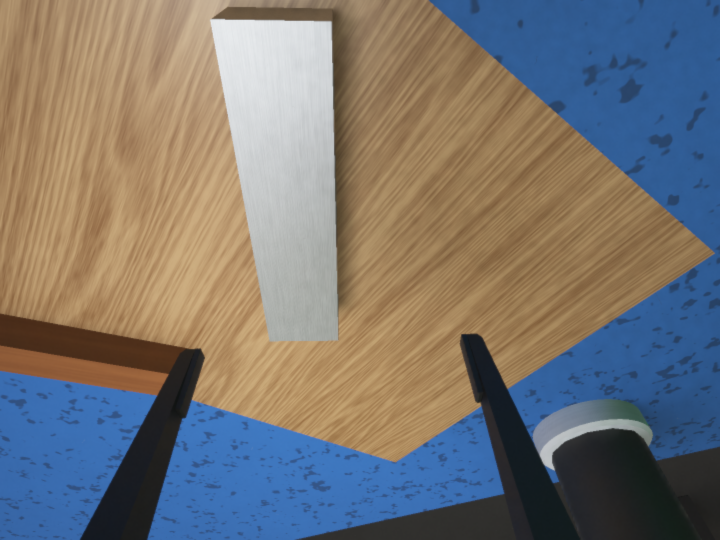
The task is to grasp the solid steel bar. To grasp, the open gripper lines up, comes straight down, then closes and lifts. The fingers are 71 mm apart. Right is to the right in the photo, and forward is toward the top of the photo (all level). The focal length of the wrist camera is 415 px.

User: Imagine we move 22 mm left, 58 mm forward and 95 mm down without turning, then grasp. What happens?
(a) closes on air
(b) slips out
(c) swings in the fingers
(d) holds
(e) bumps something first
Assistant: c

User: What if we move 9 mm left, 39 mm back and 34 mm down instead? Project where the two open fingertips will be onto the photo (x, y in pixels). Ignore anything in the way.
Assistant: [226, 346] and [404, 336]

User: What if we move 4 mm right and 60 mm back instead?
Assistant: [255, 455] and [446, 445]

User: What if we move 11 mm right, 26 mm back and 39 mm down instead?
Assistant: [275, 315] and [457, 305]

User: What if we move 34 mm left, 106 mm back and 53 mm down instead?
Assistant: [212, 401] and [344, 394]
